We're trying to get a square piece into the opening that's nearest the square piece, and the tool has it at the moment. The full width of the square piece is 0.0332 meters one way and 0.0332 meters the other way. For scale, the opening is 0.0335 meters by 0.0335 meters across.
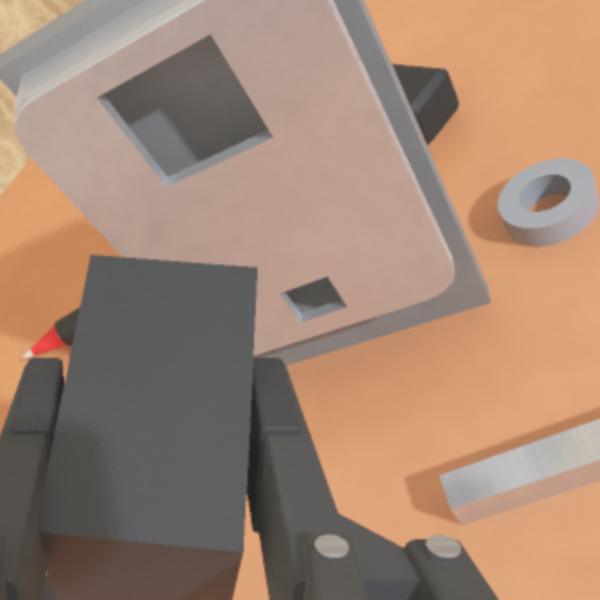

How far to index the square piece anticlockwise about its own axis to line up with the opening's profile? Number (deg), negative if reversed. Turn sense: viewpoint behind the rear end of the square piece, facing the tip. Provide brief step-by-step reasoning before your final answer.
Across its tip, its midline runs from (96, 308) to (249, 321)
Matched to the opening, that would run from (110, 336) to (240, 292)
So it's rolled about 33° clockwise
So: +33
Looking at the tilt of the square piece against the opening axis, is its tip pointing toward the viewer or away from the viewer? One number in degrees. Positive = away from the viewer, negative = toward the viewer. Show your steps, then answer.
Tip at (172, 315)
50 mm back along its center line: (146, 526)
If it were straight, that would be at (157, 526)
The difference has a component of 1.1 px away from the viewer
At about 2.35 px/mm, that's 1.1 / 2.35 = 0.5 mm
Its rear end leans asin(0.5 / 50) = 1° that way, so its tip points toward the viewer
So: -1
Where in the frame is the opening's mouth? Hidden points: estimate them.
(186, 117)
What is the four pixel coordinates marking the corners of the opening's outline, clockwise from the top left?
(96, 97), (210, 34), (273, 137), (166, 187)
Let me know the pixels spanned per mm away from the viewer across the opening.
3.3
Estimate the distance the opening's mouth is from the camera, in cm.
22.3 cm
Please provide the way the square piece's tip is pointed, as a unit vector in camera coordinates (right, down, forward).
[0.10, -0.84, 0.53]
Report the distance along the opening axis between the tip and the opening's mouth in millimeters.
66.7 mm
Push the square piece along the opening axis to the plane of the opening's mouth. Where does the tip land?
(186, 117)
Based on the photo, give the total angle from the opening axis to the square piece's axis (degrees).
2°
